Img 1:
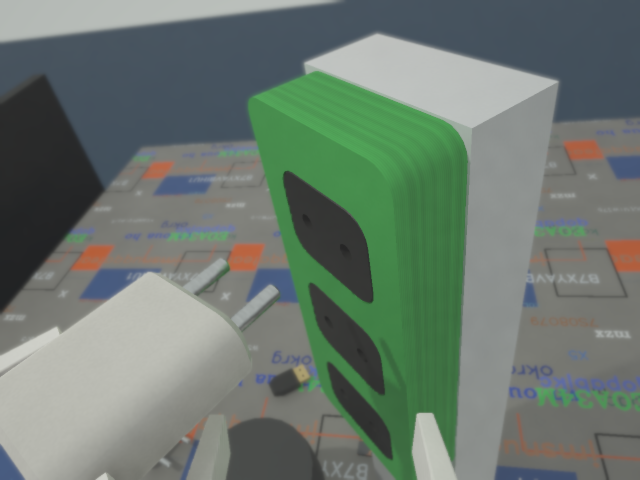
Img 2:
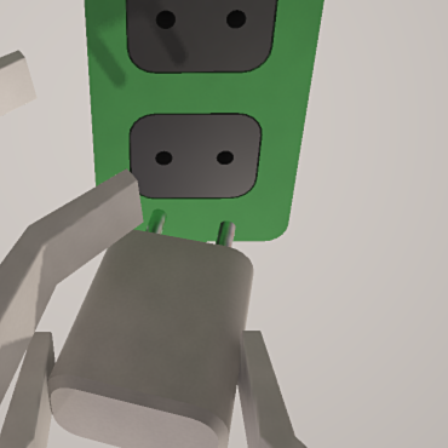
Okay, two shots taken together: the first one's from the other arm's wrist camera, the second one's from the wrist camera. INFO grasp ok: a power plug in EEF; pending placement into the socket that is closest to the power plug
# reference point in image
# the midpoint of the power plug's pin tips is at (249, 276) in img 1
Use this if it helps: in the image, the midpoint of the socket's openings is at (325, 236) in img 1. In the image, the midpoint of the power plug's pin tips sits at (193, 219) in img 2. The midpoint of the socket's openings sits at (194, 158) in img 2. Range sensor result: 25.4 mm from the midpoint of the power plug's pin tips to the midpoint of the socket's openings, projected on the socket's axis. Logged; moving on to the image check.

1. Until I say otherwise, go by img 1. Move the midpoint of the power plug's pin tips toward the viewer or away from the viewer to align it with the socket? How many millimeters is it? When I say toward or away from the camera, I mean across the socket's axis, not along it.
3 mm away
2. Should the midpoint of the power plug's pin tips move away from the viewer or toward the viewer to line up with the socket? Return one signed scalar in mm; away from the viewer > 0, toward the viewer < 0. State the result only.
3
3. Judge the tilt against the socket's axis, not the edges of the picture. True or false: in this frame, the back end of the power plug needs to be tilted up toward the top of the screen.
True
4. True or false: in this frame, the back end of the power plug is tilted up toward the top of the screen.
False
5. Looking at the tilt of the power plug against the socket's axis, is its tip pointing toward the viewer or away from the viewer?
Away
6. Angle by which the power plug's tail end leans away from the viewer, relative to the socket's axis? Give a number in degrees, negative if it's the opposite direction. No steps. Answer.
-12
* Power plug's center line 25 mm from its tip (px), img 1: (172, 340)
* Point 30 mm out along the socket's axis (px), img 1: (233, 289)
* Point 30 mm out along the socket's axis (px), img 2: (202, 222)
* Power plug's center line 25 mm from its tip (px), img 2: (173, 287)
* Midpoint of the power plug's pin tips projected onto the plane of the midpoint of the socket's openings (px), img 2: (187, 165)
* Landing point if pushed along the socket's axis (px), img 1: (328, 232)
